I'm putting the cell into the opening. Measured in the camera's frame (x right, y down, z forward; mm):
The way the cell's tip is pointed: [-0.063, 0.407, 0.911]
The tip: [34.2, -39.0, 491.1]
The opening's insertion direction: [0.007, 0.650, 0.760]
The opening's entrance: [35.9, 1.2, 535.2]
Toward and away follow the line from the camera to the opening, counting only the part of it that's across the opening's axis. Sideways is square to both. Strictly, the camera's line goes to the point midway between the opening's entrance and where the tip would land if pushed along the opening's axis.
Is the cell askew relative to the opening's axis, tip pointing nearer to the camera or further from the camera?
further
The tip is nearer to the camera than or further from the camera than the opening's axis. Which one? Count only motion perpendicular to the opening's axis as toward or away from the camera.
further
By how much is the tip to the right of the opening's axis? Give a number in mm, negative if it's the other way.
-1.4
